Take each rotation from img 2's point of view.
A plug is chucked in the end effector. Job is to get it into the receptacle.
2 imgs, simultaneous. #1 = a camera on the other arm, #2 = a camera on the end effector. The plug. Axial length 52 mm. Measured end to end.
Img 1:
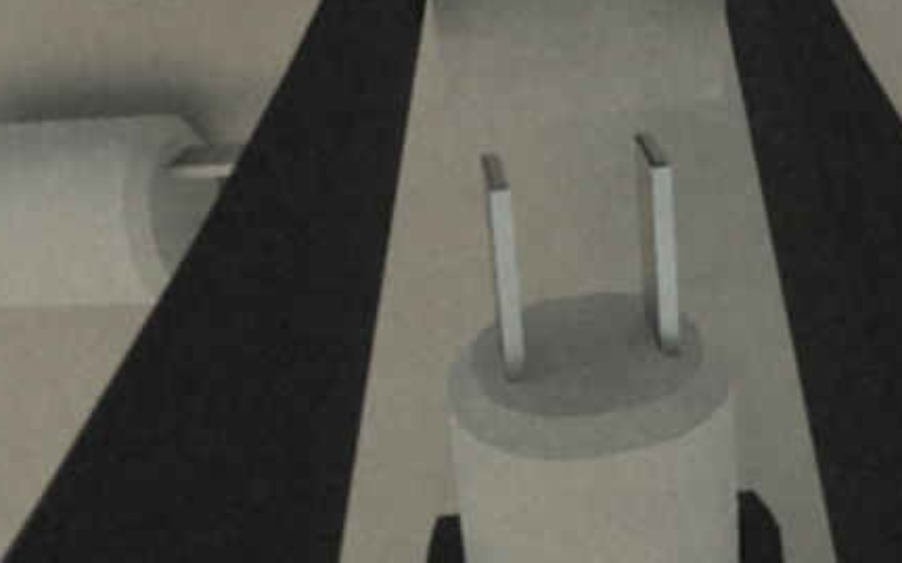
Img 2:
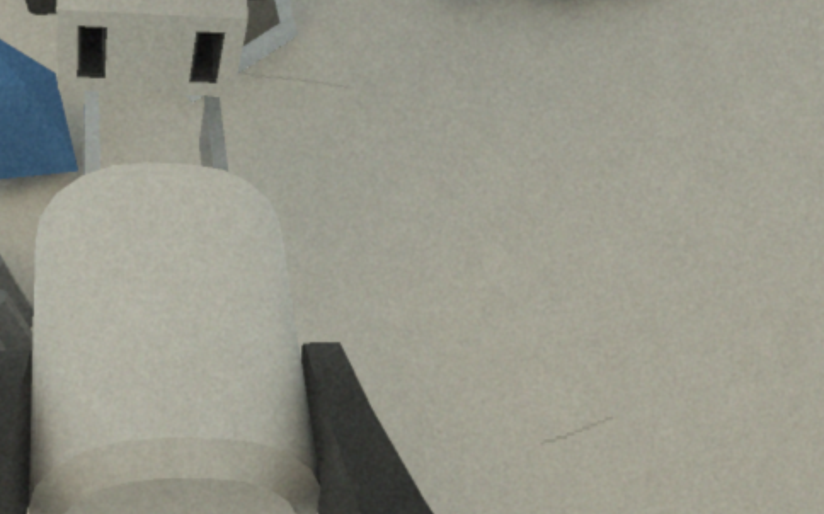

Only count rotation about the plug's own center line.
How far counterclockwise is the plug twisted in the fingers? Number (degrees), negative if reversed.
-6

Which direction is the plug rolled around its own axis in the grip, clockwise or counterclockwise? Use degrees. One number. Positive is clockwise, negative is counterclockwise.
6
